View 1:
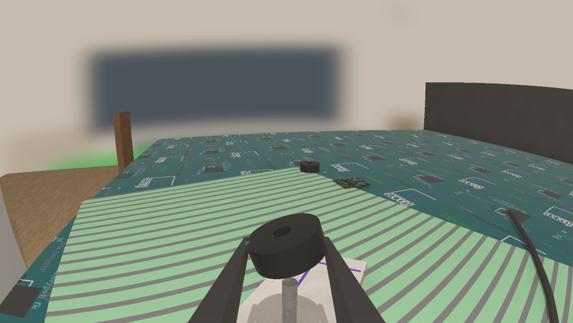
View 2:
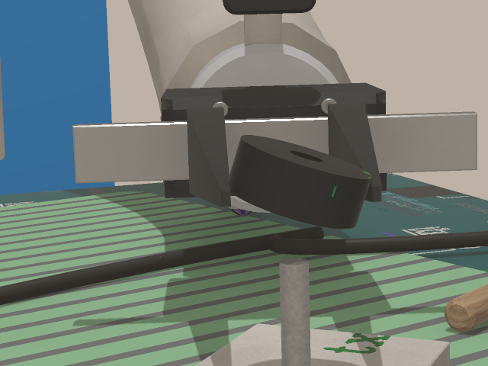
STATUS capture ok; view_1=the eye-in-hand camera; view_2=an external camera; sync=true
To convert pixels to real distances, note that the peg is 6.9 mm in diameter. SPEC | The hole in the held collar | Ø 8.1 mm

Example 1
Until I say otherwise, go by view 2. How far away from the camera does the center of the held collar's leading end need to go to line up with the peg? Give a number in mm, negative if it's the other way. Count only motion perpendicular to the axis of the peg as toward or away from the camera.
1.0
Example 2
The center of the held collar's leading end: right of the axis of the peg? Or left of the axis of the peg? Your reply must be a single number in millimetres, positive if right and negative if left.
-0.4
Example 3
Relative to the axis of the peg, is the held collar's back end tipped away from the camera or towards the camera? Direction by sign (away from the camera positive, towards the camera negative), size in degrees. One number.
-1.0
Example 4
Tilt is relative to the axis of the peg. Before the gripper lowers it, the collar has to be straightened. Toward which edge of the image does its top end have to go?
Left
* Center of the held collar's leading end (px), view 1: x=291, y=255
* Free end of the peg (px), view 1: x=289, y=282
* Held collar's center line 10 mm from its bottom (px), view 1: x=283, y=236
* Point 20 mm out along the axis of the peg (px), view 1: x=290, y=244
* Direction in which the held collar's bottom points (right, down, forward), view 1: [0.31, 0.93, 0.18]
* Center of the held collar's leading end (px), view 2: x=291, y=205
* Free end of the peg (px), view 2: x=294, y=261
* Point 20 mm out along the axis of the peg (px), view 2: x=292, y=177
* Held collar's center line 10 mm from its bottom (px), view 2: x=303, y=164
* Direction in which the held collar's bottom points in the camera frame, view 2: [-0.28, 0.94, 0.17]
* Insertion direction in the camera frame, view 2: [0.03, 0.99, 0.15]
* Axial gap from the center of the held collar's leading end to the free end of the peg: 13.5 mm
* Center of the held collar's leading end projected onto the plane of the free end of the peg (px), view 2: x=292, y=262
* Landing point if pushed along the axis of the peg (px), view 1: x=290, y=280
